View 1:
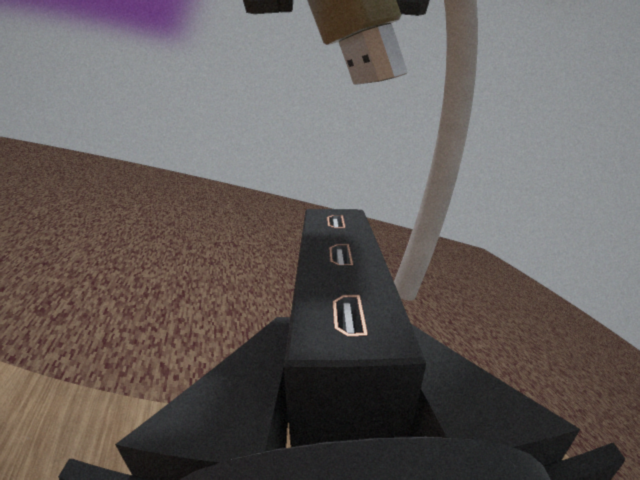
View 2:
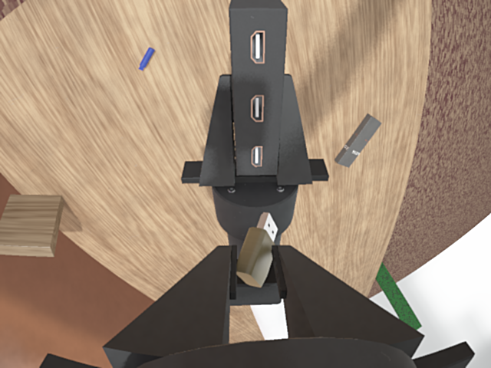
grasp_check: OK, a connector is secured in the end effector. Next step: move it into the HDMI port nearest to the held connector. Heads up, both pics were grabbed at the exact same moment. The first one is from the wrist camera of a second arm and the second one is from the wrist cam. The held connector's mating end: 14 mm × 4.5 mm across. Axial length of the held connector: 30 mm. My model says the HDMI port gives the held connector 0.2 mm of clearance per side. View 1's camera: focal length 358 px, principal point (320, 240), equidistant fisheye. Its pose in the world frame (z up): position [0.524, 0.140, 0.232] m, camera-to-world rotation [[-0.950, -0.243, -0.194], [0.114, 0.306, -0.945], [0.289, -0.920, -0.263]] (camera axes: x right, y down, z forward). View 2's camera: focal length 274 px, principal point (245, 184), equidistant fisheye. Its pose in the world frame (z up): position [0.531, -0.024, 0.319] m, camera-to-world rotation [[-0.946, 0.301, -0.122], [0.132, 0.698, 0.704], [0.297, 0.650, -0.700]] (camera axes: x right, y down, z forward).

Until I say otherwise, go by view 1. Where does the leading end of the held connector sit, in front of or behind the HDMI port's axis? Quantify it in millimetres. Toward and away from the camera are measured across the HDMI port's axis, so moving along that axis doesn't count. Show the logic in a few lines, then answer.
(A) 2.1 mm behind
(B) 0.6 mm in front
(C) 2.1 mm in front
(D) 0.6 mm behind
View 1: tip at (376, 80), HDMI port at (348, 313)
View 2: tip at (269, 220), HDMI port at (256, 156)
Let g be the gap along the axis, d the offset away from view 1's camera, and s the offset to the right in view 1
s ≈ 3.8 mm
In view 1 it looks 39.7 mm out along the axis: 0.85 g + 0.53 d - 0.02 s = 39.7
In view 2 it looks 29.4 mm out along the axis: 0.67 g - 0.73 d + 0.13 s = 29.4
Solving: g = 45.5 mm, d = 2.1 mm
Answer: A
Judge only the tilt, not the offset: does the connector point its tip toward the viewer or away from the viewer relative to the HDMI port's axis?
away
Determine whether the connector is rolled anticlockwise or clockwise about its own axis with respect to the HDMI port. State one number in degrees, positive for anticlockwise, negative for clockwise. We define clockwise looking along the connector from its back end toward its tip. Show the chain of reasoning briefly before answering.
Across its tip, its midline runs from (365, 83) to (386, 76)
Matched to the HDMI port, that would run from (364, 83) to (388, 76)
So it's rolled about 20° anticlockwise
Answer: 20
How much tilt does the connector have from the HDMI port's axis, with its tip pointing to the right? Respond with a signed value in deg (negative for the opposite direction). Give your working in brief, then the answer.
Tip at (376, 80)
10 mm back along its center line: (358, 27)
If it were straight, that would be at (376, 26)
The difference has a component of 18.1 px to the left
At about 5.73 px/mm, that's 18.1 / 5.73 = 3.2 mm
Its back end leans asin(3.2 / 10) = 19° that way, so its tip points to the right
Answer: 19
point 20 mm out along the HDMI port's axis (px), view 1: (352, 220)
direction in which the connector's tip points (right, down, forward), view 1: [0.33, 0.84, 0.43]
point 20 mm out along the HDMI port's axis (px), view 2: (258, 182)
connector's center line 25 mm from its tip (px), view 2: (252, 269)
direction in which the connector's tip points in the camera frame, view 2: [0.32, -0.78, 0.54]
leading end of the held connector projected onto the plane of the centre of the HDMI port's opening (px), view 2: (263, 154)
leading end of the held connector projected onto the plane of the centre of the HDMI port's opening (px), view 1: (367, 309)
